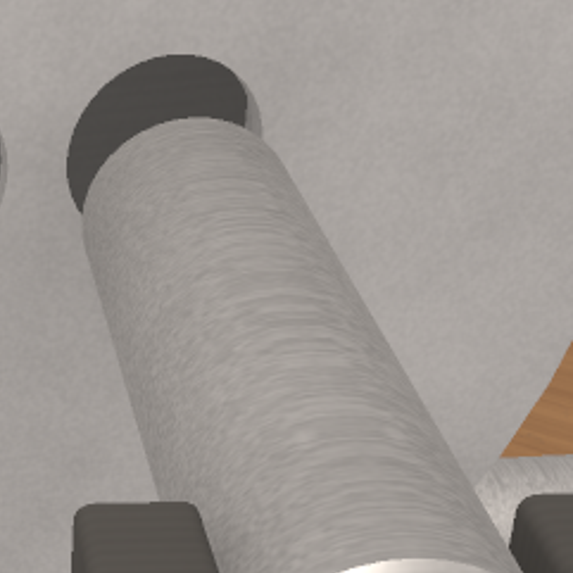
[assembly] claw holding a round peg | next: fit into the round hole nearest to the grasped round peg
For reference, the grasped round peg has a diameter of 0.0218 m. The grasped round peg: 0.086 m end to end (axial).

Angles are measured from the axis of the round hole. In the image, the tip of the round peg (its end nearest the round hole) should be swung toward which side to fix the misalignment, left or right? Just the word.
left
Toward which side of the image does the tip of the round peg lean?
Right
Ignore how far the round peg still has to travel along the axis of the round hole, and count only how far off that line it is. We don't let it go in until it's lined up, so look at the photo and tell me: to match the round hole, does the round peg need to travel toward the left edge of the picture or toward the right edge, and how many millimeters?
Toward the right edge, 1 mm
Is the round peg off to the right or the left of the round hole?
It's off to the left.
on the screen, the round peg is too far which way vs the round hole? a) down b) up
a
